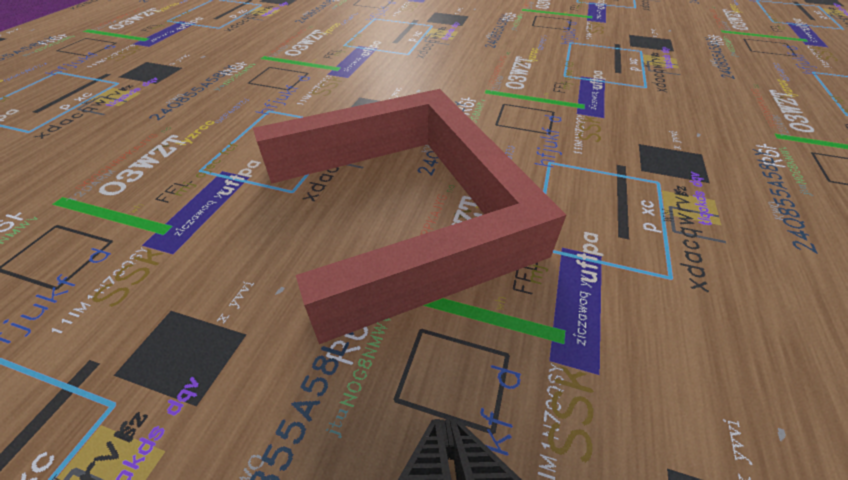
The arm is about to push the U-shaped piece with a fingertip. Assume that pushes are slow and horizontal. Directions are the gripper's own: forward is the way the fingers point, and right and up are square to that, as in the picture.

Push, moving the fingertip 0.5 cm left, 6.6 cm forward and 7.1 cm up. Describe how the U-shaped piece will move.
It slides along with almost no turn.

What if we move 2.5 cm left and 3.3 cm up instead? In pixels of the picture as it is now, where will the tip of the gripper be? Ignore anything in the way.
(377, 339)
